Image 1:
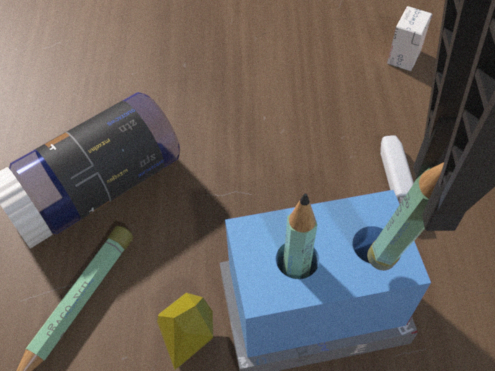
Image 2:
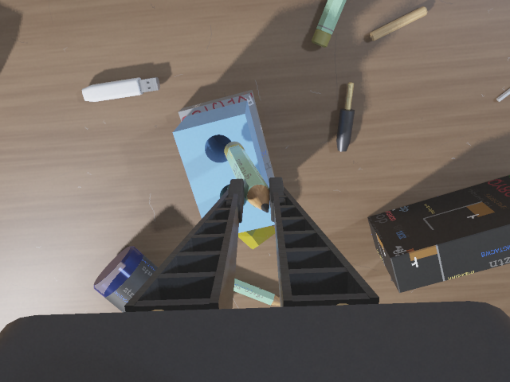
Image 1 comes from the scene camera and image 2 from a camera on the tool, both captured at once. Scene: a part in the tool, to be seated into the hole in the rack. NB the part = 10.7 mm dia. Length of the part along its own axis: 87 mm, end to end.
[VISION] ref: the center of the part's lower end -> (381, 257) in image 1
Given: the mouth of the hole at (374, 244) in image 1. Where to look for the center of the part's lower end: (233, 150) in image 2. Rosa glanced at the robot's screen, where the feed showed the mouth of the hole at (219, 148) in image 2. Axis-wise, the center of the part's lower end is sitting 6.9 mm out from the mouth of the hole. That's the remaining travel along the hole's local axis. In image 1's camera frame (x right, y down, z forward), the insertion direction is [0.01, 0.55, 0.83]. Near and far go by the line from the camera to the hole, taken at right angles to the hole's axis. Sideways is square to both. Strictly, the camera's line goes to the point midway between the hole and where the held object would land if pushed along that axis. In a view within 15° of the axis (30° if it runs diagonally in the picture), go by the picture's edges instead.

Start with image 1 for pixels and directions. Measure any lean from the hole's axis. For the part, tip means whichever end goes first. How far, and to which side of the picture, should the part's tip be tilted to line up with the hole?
5° to the right

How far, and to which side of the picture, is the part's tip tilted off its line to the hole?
5° to the left

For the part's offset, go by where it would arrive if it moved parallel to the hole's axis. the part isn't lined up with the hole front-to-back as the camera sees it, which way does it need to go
back, away from the camera

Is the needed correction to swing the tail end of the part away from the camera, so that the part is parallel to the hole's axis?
Yes

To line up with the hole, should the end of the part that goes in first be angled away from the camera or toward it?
toward
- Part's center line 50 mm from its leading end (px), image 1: (416, 211)
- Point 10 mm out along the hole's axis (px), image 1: (378, 232)
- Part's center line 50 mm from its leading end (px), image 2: (249, 179)
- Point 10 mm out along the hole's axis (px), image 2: (217, 153)
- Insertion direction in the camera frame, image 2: [0.01, -0.37, 0.93]
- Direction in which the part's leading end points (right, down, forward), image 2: [-0.19, -0.34, 0.92]
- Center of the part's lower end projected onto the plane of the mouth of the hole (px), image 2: (234, 147)
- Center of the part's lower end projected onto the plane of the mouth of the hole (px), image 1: (378, 265)

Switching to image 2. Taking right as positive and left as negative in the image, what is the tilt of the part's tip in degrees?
-11°

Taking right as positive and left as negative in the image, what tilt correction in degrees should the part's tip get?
11°

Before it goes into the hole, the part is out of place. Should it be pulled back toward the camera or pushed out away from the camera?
Pushed out

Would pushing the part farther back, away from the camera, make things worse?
No

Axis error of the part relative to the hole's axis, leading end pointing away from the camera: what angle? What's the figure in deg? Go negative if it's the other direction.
4

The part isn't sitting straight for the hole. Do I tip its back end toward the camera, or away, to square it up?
Away
